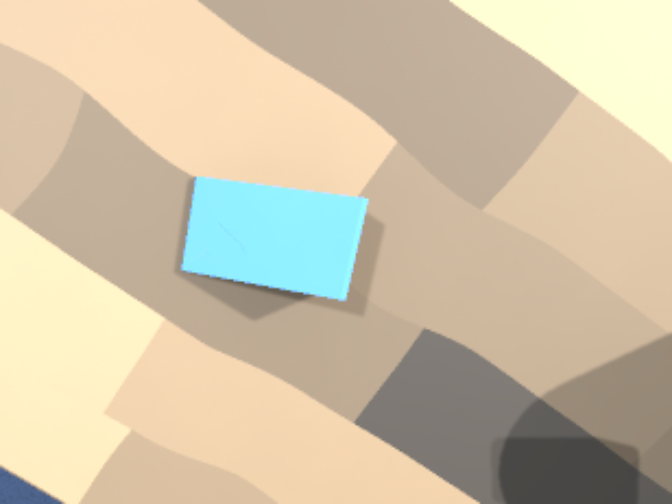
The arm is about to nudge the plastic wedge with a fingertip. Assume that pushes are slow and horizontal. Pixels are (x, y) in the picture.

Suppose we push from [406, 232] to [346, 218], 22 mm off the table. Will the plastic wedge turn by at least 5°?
Yes.
